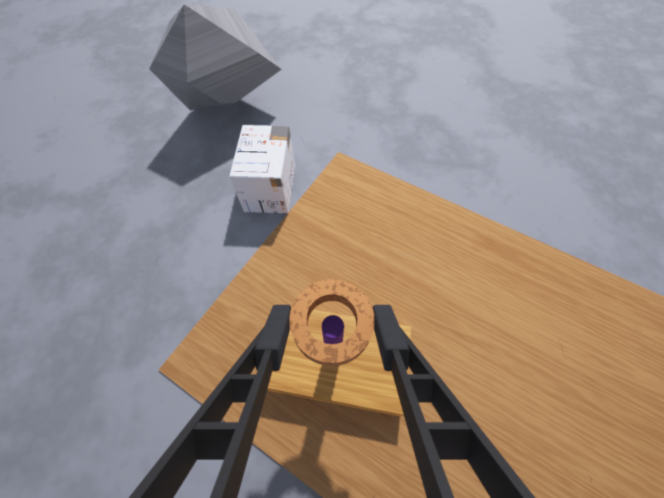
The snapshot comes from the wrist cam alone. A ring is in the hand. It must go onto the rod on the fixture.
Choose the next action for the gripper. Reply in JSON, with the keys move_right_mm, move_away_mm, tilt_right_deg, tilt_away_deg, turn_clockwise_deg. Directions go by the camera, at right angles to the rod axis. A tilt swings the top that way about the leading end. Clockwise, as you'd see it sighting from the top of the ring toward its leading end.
{"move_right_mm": 0.4, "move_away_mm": 0.9, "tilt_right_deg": -1, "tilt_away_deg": 0, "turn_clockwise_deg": 0}
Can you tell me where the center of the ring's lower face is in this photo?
(332, 324)
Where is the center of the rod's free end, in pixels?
(332, 326)
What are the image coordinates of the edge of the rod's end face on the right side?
(344, 325)
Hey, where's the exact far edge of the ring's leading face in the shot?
(331, 286)
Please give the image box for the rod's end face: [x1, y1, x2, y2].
[321, 314, 344, 337]
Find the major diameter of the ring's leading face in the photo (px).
80 px
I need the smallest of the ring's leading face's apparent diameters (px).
79 px
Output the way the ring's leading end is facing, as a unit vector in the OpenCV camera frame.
[0.00, 0.48, 0.88]
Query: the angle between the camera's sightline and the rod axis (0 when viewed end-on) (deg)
15.5 deg
